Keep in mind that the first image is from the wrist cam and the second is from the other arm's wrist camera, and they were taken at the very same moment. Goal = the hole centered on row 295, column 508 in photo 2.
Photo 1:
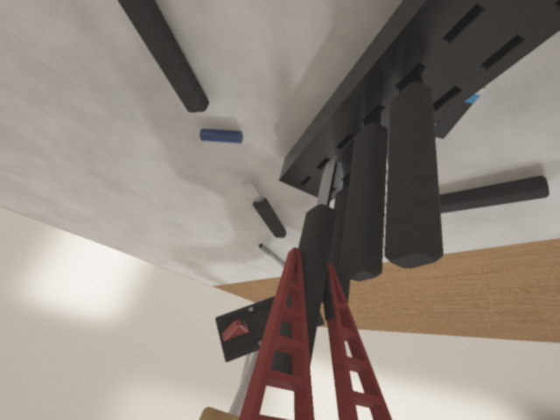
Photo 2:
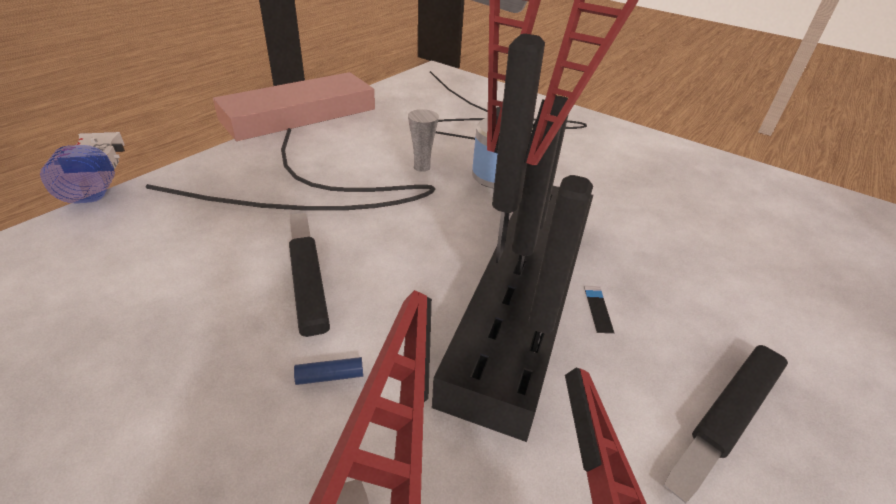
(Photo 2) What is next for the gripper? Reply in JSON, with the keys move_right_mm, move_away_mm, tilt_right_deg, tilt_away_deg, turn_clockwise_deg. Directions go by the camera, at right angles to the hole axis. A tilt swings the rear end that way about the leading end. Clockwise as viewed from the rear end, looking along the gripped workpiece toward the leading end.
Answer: {"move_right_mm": 8.3, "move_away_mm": -5.2, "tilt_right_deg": 1, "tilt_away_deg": 2, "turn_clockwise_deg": -1}
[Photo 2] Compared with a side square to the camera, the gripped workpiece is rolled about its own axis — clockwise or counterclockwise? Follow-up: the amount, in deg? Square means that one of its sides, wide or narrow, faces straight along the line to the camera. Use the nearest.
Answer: clockwise, 12 degrees
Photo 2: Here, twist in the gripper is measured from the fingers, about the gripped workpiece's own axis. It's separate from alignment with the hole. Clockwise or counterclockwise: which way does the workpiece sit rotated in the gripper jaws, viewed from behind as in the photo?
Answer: Counterclockwise
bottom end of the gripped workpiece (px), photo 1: [331, 159]
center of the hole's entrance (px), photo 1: [344, 142]
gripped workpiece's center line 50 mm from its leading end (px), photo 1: [316, 237]
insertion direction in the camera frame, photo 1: [0.22, -0.85, 0.48]
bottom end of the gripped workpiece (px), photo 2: [499, 257]
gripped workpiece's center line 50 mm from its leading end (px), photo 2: [509, 178]
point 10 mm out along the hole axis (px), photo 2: [510, 282]
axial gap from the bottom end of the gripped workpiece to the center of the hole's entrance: 21.9 mm
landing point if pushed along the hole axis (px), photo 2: [495, 286]
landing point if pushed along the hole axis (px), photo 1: [336, 132]
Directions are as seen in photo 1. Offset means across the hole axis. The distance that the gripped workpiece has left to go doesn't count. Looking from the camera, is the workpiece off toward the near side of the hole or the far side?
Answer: Near side
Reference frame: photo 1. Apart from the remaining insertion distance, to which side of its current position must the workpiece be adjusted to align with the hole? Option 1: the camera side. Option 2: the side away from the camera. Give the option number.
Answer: 2
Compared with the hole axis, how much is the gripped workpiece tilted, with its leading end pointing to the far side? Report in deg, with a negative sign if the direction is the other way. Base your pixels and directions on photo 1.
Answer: -1
